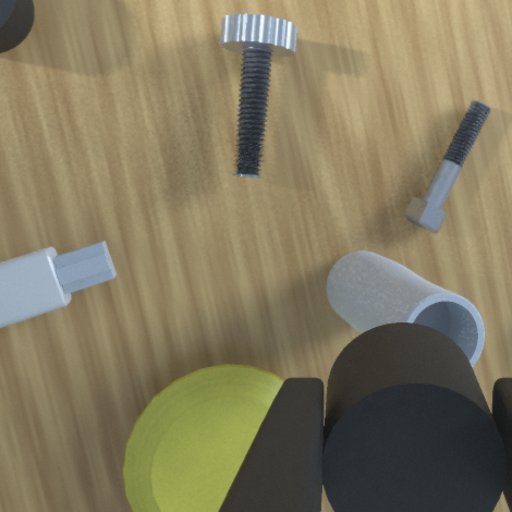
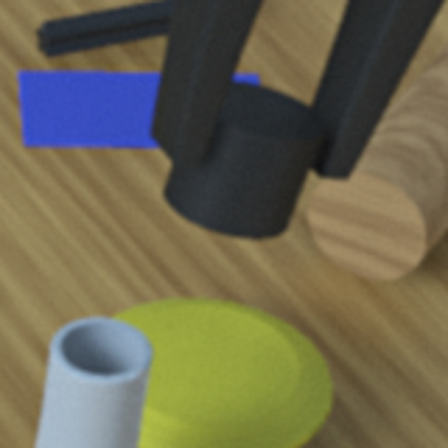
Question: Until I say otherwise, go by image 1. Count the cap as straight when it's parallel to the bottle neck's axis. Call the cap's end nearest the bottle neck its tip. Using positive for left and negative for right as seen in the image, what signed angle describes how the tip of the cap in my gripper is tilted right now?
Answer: -14°
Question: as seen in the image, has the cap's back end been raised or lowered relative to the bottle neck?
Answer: it's been lowered.
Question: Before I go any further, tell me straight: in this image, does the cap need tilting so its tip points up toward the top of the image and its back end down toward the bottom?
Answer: No
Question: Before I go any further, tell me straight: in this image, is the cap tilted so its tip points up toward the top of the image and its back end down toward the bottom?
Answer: Yes
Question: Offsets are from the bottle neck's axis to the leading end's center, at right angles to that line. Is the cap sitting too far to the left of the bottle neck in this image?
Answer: Yes
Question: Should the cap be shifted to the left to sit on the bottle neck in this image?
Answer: No
